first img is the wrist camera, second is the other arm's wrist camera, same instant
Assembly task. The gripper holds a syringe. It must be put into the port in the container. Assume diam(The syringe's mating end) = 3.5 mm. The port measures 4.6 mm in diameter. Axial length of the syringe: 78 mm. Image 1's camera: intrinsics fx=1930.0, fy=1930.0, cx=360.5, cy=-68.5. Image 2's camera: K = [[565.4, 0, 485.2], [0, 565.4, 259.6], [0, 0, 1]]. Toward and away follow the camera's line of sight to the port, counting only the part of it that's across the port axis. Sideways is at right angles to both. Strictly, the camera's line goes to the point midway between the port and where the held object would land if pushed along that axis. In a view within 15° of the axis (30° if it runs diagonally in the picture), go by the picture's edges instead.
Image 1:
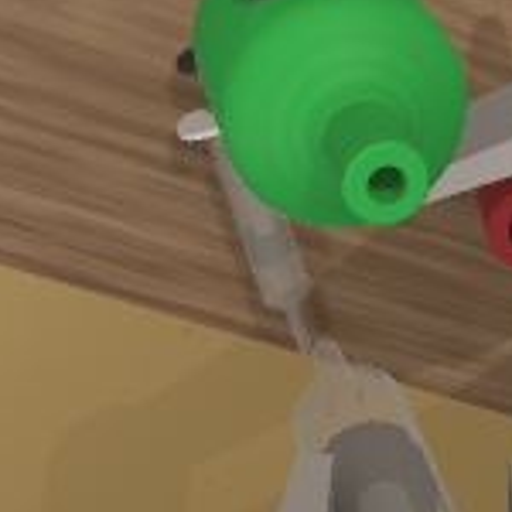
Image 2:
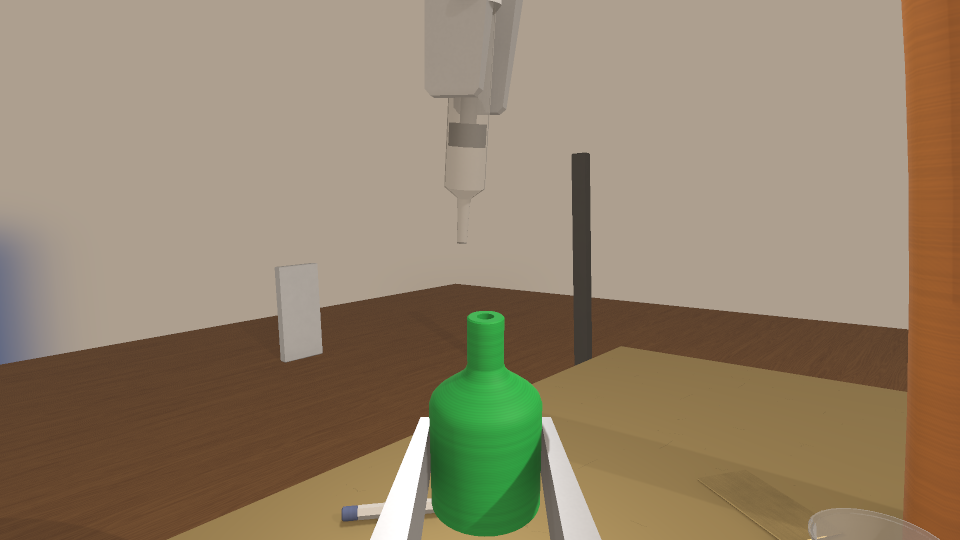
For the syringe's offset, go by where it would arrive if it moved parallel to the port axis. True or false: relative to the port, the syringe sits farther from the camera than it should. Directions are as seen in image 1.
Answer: True

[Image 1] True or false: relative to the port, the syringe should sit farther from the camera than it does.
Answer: False

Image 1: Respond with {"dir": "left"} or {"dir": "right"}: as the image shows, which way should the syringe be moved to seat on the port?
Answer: {"dir": "right"}

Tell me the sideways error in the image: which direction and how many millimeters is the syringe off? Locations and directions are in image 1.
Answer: Left, 13.4 mm

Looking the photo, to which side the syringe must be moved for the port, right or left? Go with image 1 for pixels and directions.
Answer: Right

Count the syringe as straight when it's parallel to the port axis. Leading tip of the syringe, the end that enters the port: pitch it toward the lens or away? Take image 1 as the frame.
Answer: Toward the lens
